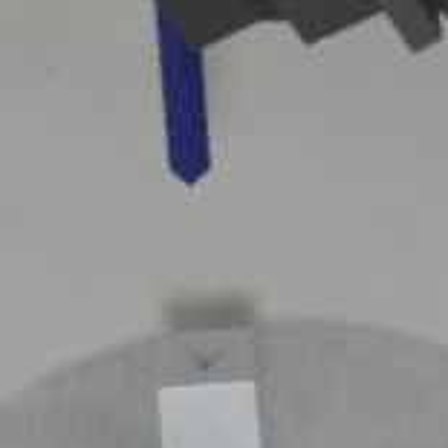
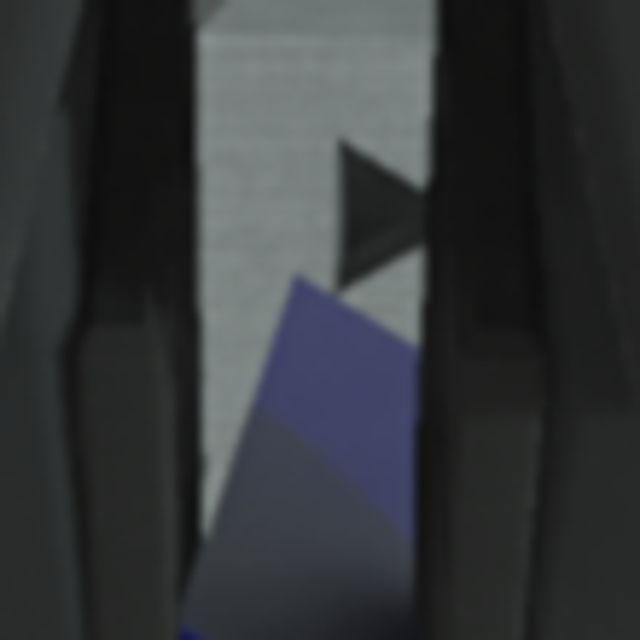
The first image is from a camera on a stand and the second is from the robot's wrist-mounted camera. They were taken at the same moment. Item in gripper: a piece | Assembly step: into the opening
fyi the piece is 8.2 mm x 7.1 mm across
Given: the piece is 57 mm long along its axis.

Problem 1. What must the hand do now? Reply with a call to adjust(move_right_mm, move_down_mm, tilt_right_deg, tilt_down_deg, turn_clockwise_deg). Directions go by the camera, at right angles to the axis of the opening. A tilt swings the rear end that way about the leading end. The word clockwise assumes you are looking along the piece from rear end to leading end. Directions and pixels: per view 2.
adjust(0.0, -0.1, 0, 0, 0)
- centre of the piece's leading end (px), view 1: [190, 176]
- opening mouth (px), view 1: [205, 357]
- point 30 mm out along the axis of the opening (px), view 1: [195, 229]
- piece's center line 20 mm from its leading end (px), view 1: [182, 86]
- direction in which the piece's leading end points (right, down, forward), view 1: [0.01, 0.88, 0.48]
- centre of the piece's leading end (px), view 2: [348, 366]
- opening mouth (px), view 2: [380, 217]
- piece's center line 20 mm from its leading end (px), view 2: [326, 469]
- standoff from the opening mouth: 42 mm
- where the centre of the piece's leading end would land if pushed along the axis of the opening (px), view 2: [379, 219]
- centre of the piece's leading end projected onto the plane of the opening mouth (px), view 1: [205, 357]
